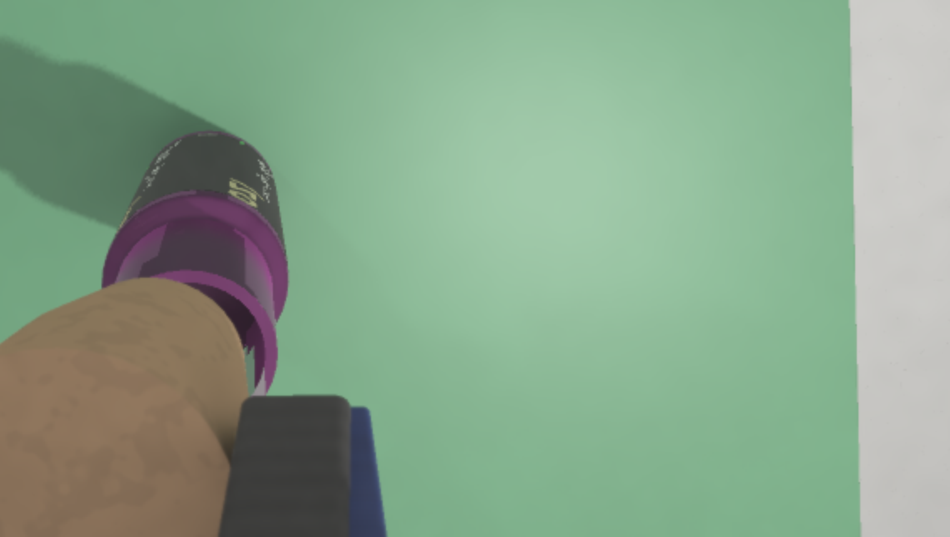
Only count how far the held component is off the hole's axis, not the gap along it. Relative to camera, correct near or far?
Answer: Far

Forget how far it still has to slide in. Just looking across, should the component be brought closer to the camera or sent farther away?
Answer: farther away

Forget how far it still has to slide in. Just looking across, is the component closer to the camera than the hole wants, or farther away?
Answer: closer

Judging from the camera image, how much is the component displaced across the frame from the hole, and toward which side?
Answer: 3.8 mm toward the left

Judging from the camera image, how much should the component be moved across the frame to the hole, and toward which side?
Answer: 3.8 mm toward the right

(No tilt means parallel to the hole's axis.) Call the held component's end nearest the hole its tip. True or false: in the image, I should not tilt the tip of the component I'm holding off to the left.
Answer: False

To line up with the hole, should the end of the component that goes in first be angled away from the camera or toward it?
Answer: toward

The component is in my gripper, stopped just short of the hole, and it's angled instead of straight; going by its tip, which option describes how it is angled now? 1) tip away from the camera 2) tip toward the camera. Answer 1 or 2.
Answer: 1

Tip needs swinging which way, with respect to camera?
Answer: Toward the camera.
